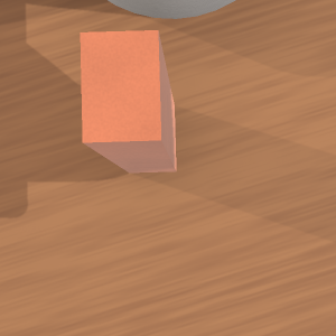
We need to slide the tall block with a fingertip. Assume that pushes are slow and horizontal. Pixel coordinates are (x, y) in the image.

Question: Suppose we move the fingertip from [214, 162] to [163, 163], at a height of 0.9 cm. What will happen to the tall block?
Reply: It slides, and turns clockwise by about 15° (seen from above).
